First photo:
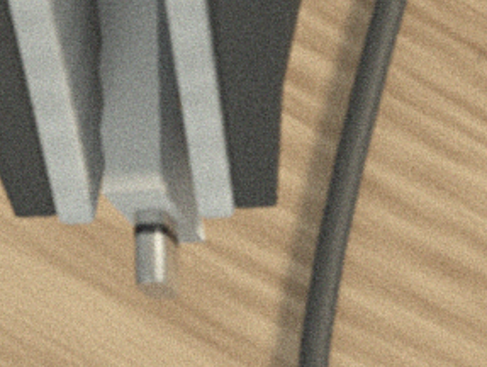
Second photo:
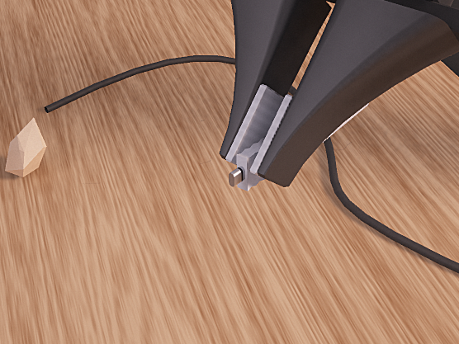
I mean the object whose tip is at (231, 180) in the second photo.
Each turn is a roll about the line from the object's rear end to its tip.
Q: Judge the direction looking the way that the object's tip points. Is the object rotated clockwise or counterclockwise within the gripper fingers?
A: Clockwise
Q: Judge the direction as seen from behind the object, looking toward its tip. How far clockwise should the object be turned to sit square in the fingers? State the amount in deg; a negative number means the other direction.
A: -6
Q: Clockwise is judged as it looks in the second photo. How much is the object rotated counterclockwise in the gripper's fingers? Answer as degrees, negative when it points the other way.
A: 6
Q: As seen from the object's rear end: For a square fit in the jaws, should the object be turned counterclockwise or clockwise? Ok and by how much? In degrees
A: 6° counterclockwise
